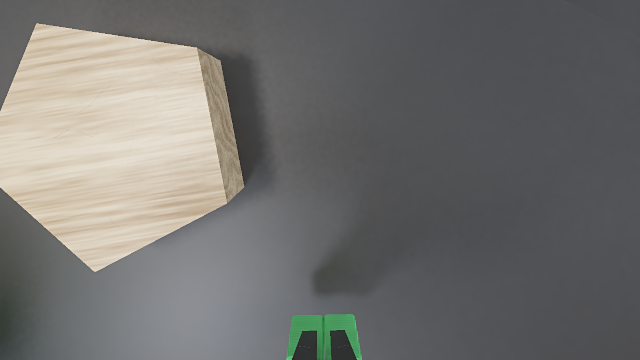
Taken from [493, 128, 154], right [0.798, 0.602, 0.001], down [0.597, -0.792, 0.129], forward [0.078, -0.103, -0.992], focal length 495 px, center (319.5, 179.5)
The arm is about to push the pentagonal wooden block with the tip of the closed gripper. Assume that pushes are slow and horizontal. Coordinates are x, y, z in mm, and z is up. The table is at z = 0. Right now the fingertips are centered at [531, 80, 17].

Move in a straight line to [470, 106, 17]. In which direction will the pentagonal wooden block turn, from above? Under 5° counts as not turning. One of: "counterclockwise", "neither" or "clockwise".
counterclockwise

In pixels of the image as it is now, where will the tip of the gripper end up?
[204, 129]

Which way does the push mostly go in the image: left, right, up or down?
up
